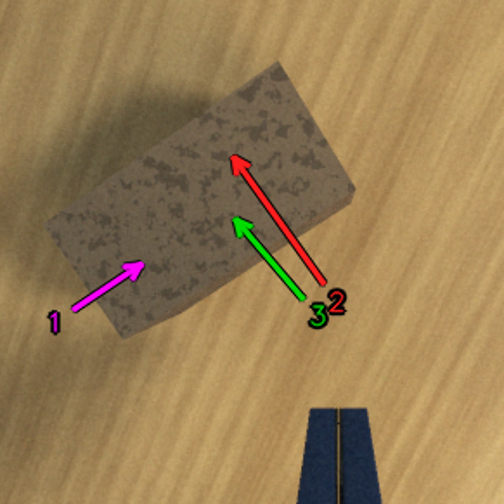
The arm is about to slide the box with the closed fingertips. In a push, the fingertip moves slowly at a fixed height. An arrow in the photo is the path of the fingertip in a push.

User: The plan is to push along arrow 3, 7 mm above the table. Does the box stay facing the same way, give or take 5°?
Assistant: Yes.
